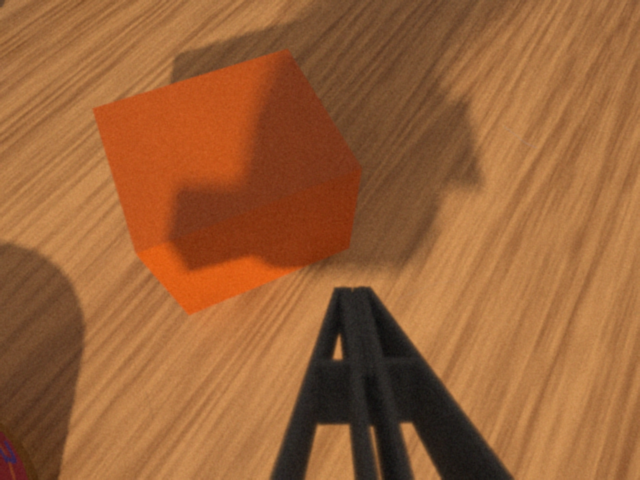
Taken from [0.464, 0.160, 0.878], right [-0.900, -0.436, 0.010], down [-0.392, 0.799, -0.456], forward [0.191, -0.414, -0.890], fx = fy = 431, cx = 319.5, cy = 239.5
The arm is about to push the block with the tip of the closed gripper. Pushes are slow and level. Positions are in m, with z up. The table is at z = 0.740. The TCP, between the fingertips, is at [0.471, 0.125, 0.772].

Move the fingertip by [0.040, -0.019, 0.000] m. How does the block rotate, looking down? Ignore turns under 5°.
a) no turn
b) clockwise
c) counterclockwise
a
